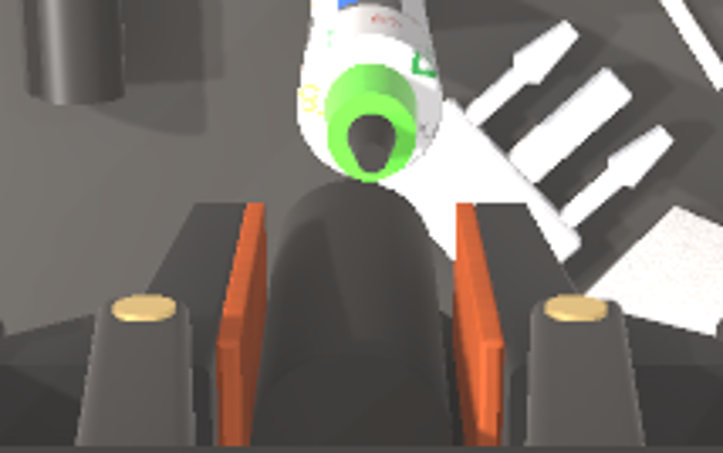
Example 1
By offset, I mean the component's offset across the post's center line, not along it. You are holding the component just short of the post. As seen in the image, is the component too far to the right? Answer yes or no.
No

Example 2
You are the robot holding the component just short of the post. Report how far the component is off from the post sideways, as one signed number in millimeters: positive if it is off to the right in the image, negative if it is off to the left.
-2.1 mm

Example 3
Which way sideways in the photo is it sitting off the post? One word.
left

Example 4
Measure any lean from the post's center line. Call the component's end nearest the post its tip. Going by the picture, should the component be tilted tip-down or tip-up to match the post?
tip-down

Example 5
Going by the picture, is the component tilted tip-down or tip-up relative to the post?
tip-up

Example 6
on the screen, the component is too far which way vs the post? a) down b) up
a

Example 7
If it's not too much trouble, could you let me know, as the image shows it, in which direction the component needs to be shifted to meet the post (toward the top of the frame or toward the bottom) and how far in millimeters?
Toward the top of the frame, 2.6 mm

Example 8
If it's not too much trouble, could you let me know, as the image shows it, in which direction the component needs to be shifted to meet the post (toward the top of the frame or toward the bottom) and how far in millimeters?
Toward the top of the frame, 2.6 mm
